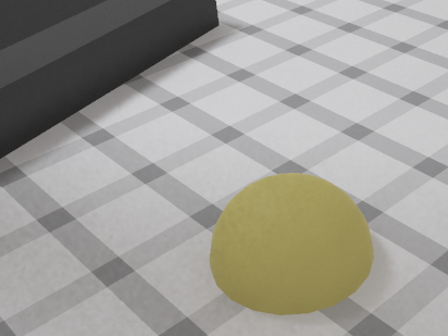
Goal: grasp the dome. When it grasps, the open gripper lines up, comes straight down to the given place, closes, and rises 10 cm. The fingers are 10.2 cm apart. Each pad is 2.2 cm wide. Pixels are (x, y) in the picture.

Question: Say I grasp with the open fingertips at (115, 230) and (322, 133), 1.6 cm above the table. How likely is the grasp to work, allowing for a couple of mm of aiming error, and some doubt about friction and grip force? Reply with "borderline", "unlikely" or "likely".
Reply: unlikely
